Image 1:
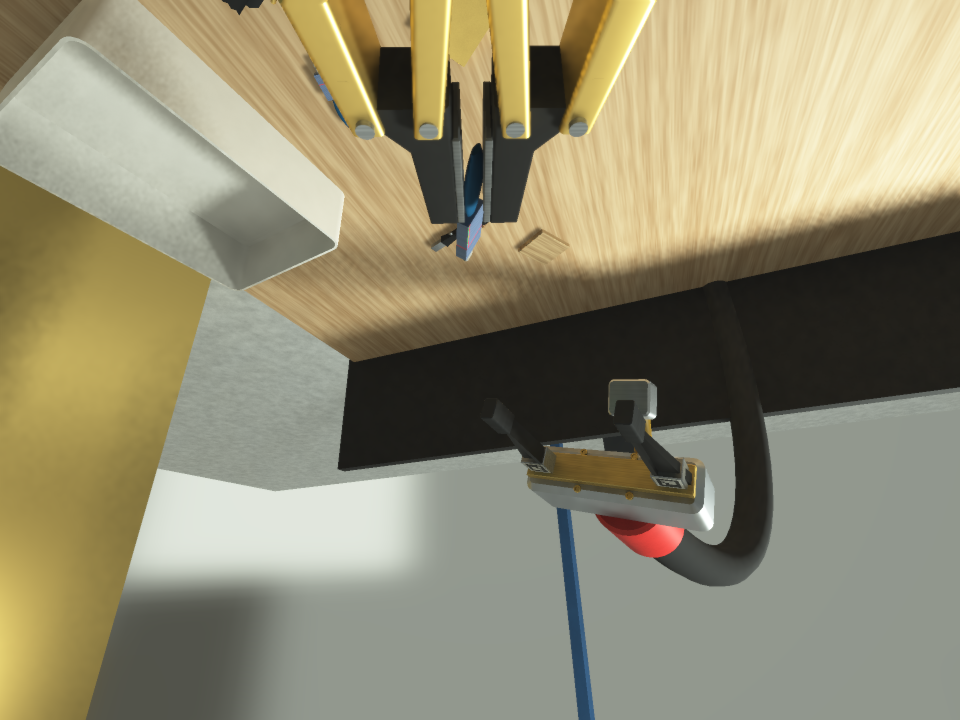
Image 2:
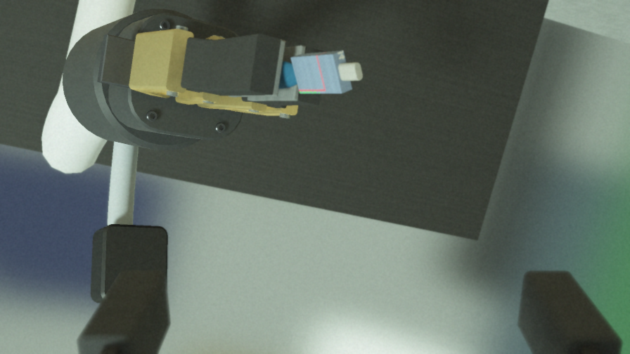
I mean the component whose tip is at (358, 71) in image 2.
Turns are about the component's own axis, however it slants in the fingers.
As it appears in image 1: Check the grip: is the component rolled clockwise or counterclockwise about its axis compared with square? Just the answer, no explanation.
Clockwise

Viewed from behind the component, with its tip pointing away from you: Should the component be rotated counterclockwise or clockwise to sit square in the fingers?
Counterclockwise

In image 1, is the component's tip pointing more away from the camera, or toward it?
Away

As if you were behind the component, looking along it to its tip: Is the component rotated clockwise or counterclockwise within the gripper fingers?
Clockwise
